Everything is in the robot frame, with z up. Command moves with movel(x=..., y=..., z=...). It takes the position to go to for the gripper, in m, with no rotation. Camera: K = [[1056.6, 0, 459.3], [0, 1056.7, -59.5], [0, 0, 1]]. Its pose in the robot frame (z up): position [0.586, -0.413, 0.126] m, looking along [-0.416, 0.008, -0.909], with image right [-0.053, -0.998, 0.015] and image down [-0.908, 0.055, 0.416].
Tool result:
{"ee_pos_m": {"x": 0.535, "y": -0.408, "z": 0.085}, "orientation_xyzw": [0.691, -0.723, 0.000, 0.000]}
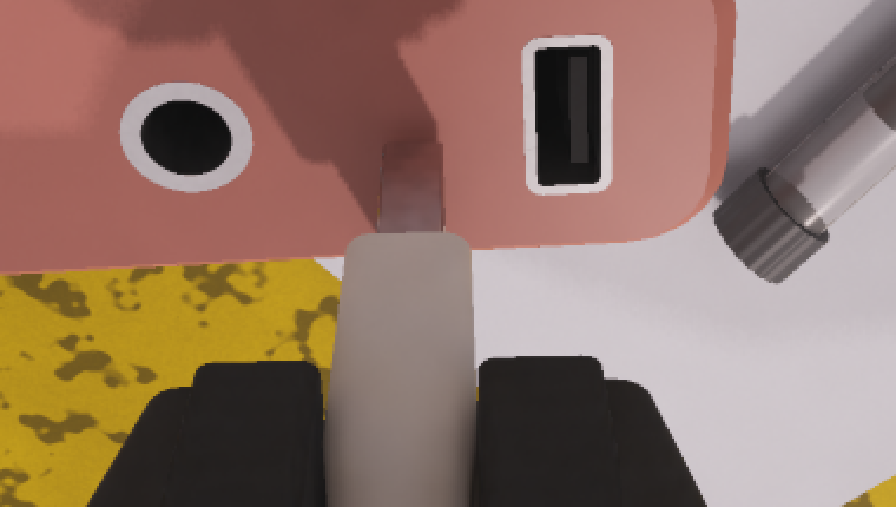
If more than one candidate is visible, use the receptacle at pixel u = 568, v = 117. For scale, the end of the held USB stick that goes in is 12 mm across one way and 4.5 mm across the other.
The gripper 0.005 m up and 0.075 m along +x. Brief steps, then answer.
Now at {"x": 0.535, "y": -0.408, "z": 0.085}
Move by {"x": 0.075, "y": 0.000, "z": 0.005}
x: 0.535 + 0.075 = 0.610
y: -0.408 + 0.000 = -0.408
z: 0.085 + 0.005 = 0.090
Final answer: movel(x=0.610, y=-0.408, z=0.090)
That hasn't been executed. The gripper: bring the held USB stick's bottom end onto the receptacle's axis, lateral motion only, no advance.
movel(x=0.542, y=-0.420, z=0.085)
